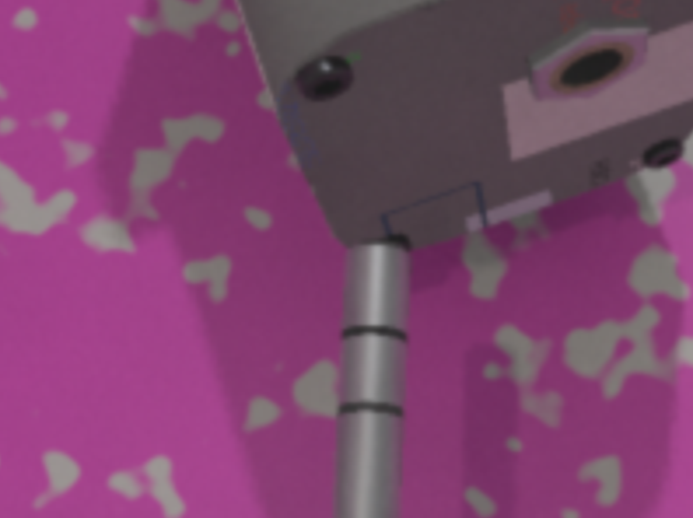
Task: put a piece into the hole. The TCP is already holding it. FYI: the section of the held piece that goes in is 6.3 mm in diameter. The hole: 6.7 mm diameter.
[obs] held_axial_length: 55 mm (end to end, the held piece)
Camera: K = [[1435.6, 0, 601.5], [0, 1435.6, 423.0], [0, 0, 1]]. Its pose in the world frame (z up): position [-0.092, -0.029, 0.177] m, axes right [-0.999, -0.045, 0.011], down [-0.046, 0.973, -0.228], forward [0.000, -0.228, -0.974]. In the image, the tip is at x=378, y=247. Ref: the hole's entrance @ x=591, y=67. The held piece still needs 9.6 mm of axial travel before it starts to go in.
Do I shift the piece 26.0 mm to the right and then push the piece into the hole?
Not yet. Swing the piece's back end 20.9 degrees to the right and 2.5 degrees away from the viewer, pivoting on its tip. Then make that move, and push it straight in.

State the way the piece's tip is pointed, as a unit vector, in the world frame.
[0.04, -1.00, -0.01]

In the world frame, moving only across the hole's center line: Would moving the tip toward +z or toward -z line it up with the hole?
+z

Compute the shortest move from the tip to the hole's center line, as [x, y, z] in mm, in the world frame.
[-23.8, -10.2, 2.4]
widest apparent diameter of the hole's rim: 67 px
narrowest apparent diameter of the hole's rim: 29 px
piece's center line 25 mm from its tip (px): x=367, y=497
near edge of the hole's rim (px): x=589, y=52
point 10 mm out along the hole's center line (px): x=627, y=155
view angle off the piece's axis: 69.5 degrees
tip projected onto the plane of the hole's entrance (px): x=348, y=161
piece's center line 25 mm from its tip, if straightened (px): x=463, y=481
